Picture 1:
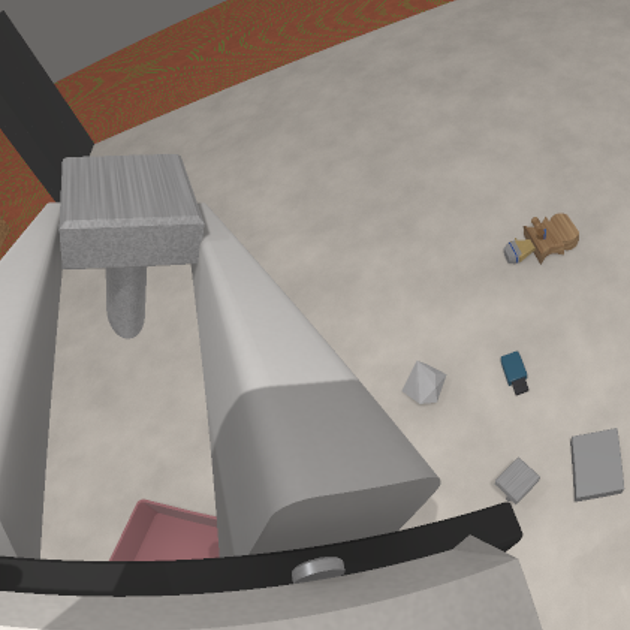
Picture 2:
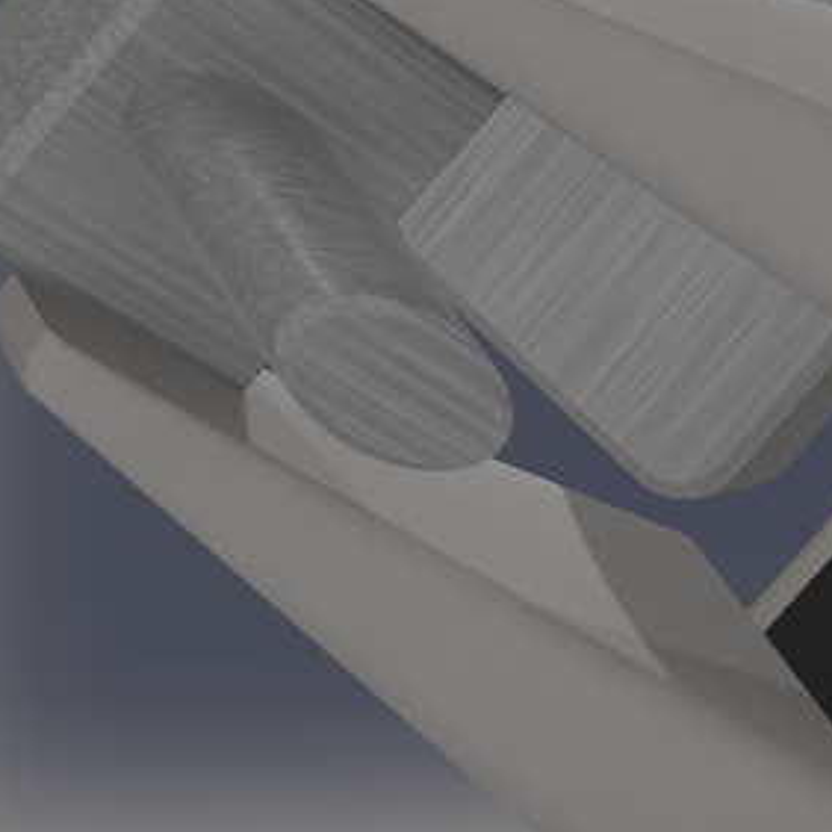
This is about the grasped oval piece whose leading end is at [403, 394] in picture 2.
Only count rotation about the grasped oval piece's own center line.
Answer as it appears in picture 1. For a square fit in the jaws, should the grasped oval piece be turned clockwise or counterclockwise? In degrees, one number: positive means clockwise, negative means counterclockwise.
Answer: 4
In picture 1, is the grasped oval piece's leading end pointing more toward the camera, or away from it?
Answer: away
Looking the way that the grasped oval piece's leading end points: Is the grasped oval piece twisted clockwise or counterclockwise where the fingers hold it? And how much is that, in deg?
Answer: counterclockwise, 4 degrees
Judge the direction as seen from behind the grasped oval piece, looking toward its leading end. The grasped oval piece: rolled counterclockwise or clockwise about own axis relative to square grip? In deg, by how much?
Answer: counterclockwise, 4 degrees
